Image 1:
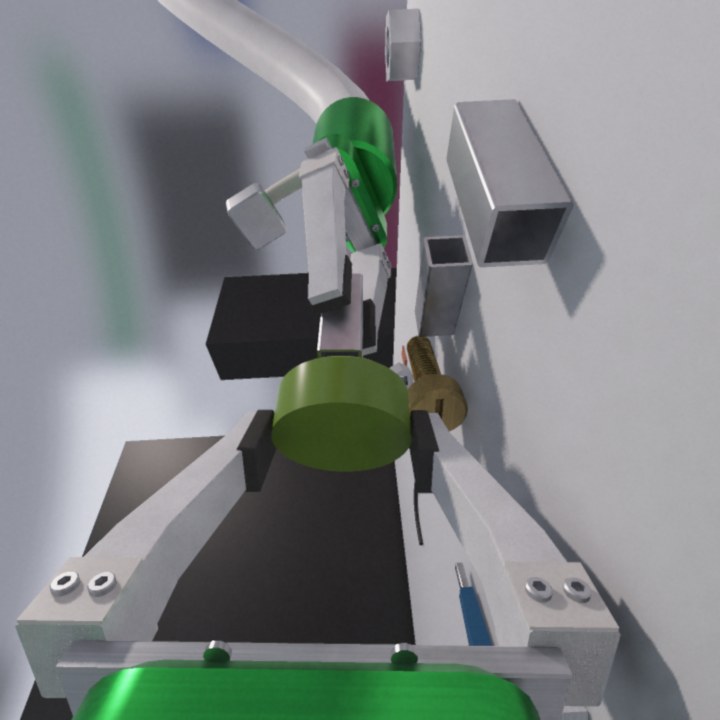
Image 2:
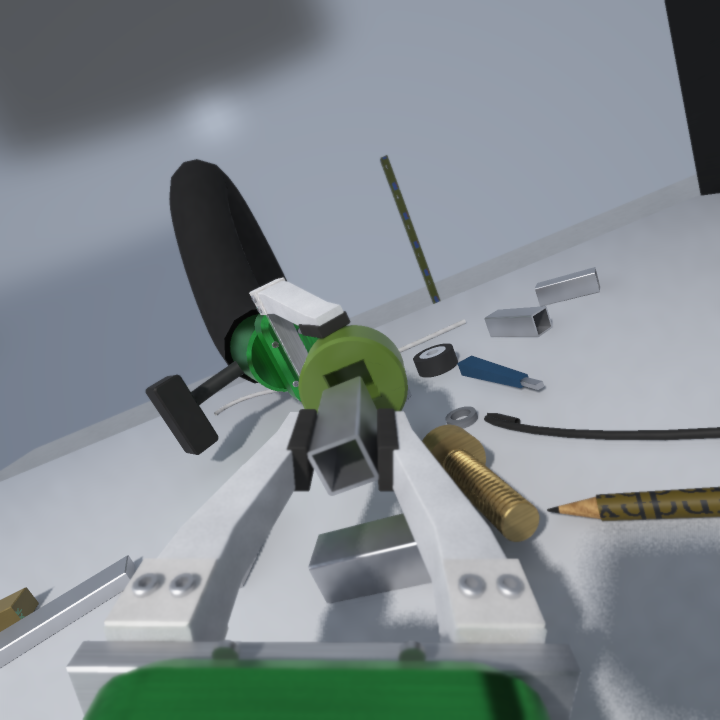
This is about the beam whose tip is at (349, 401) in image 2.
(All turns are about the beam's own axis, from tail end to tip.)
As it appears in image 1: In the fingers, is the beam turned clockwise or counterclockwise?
Clockwise

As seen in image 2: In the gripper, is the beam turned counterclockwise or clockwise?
Counterclockwise

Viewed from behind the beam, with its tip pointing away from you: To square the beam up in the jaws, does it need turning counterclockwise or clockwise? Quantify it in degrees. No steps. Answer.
23° clockwise

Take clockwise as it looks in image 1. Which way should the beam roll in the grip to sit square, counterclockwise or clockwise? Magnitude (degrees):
23° counterclockwise
